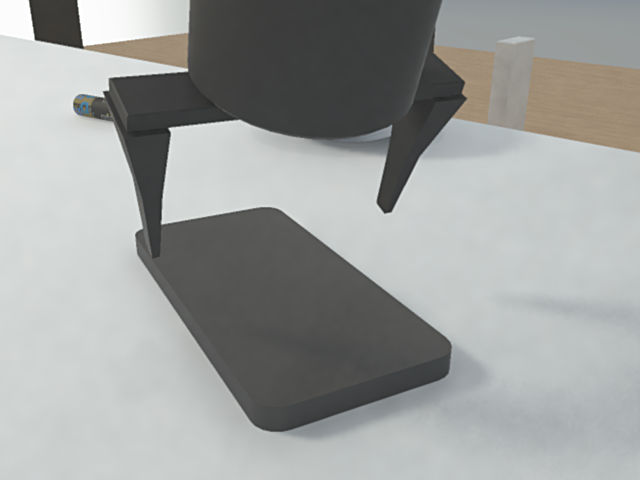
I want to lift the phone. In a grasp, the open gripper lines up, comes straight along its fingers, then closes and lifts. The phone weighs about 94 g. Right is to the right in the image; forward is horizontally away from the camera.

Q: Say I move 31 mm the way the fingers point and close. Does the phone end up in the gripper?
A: Yes
